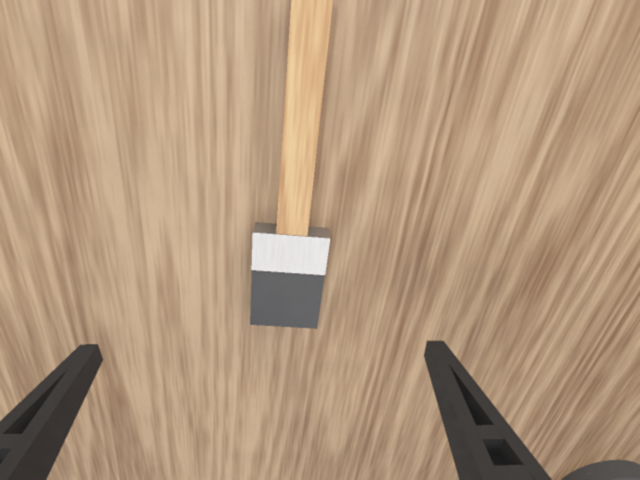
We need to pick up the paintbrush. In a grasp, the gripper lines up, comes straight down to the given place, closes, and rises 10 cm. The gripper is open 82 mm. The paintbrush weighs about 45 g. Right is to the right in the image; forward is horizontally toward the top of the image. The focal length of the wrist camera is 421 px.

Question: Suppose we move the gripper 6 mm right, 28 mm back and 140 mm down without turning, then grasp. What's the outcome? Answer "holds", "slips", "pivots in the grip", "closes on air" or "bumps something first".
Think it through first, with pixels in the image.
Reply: Open fingertips: [226, 205] and [369, 205]
Their height above the table: 6 mm
Way in: clear.
The fingers overlap it by 6 mm from their tips.
Width at the pads: 18 mm
Once gripped, the pads press on it about 5° from head-on.
Weight: about 45 g
Center of mass: [292, 220], 9 mm horizontally from the middle of where it's gripped
The pads can hold that.
Answer: holds

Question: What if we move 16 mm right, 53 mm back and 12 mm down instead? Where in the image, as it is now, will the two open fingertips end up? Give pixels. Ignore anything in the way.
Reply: [205, 436] and [443, 431]

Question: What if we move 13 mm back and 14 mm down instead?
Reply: [131, 349] and [408, 346]

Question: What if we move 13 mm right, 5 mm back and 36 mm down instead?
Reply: [190, 280] and [436, 279]

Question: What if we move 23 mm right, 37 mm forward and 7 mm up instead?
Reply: [154, 236] and [572, 235]

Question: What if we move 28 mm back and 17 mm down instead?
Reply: [146, 374] and [401, 370]
